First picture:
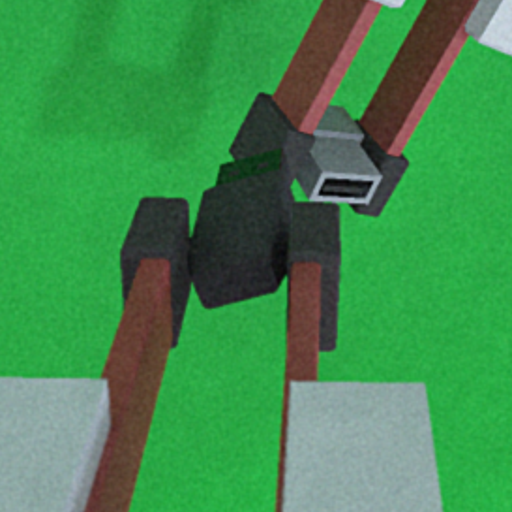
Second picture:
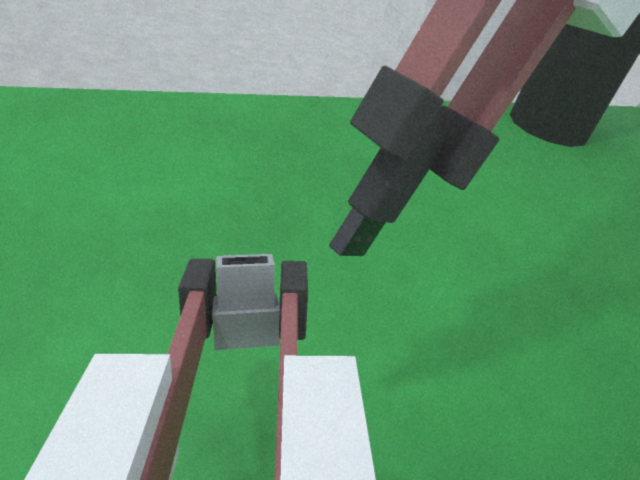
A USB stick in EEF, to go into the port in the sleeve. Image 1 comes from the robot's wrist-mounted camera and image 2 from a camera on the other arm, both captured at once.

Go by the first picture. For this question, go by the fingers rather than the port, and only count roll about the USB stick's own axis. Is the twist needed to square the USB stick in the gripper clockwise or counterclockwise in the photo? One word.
clockwise
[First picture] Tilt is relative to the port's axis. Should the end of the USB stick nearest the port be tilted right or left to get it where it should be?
left
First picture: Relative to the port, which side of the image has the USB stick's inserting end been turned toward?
Right
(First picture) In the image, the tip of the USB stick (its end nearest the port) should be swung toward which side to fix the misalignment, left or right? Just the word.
left
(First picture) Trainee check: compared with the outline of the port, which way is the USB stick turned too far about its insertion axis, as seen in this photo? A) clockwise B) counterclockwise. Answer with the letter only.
B
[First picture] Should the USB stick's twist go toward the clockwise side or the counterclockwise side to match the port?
clockwise
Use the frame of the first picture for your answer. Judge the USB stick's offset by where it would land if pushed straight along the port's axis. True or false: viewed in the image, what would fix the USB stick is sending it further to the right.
True
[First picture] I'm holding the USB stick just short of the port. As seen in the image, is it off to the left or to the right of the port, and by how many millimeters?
To the left, 12.6 mm
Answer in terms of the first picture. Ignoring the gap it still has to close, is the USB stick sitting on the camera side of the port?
Yes
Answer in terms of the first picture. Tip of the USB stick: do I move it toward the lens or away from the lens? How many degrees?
Toward the lens, 23°
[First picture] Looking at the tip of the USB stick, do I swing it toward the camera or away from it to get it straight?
Toward
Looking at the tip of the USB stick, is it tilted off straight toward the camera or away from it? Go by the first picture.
Away
